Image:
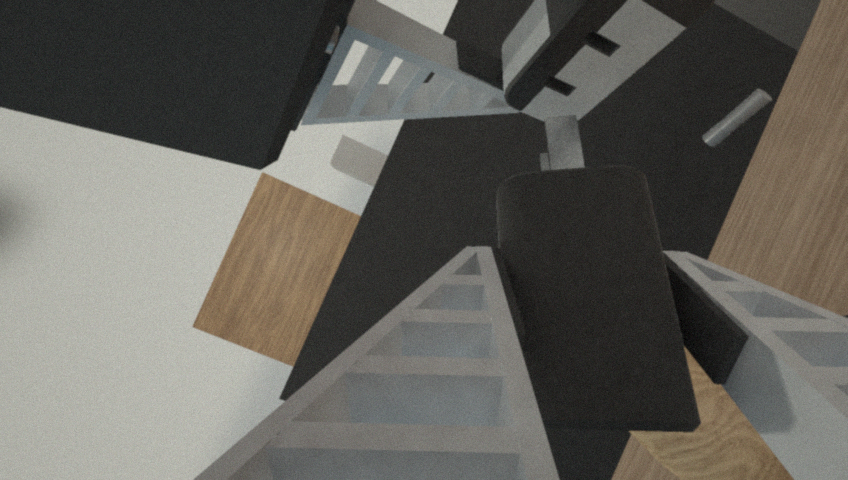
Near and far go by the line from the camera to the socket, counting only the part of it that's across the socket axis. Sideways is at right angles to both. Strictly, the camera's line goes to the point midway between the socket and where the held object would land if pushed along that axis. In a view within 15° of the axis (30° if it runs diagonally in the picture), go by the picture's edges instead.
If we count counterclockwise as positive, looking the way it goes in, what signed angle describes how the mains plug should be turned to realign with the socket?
-35.0°
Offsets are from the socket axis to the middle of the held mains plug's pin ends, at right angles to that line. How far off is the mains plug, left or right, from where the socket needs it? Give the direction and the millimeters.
6.8 mm left
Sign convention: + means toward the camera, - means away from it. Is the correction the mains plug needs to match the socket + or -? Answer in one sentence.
The correction is +.
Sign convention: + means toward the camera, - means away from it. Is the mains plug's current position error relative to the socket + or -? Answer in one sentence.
The error is -.
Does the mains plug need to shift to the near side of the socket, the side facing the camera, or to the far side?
near
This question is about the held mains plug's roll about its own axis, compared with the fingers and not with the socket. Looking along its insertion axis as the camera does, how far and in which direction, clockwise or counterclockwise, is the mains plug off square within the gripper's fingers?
It's 10.4° counterclockwise off square in the fingers.
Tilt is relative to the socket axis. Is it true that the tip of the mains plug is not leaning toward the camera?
No
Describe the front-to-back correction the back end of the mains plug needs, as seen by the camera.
Leaning toward the camera
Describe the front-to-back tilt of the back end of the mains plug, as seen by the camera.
Leaning away from the camera
